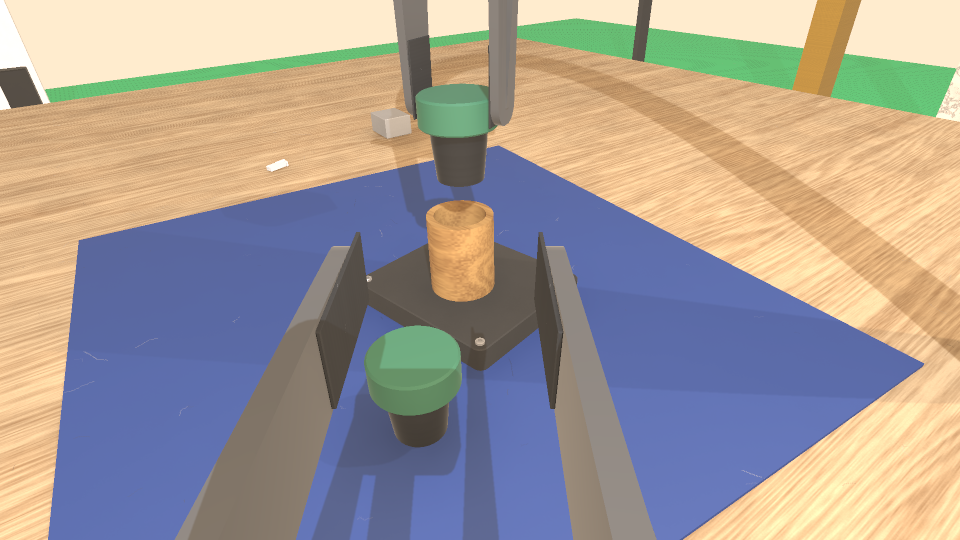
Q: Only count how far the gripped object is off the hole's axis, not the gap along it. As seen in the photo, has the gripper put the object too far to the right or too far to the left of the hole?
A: It has put it too far to the right.
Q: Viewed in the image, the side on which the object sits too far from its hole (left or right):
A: Right
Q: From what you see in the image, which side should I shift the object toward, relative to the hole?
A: The left
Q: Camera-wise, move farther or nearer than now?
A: Farther
